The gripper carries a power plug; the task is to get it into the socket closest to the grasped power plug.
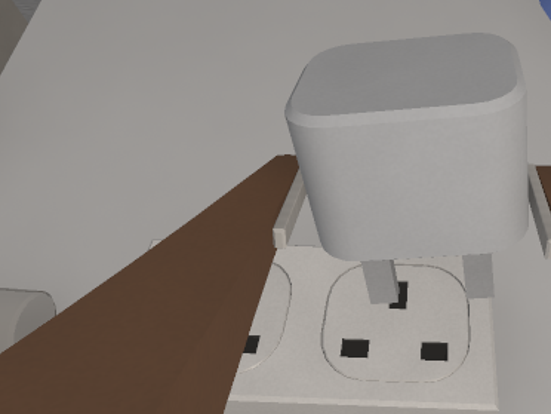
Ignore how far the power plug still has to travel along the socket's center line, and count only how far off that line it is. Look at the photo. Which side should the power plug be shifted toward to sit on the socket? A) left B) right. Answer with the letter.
A

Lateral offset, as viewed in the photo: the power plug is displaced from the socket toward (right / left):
Right

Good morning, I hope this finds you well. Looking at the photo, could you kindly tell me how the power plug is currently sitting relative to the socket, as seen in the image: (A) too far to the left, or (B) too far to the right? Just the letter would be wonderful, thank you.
B

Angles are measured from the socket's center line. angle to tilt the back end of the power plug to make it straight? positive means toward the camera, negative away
+12°

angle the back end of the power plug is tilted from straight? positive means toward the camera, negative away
-12°

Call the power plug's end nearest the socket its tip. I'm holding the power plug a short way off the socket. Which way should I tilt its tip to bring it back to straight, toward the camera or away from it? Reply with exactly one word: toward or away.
away

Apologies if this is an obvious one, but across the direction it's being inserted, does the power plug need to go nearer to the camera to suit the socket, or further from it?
further

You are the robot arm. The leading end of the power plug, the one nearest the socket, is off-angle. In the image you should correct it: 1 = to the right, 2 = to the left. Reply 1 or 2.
2
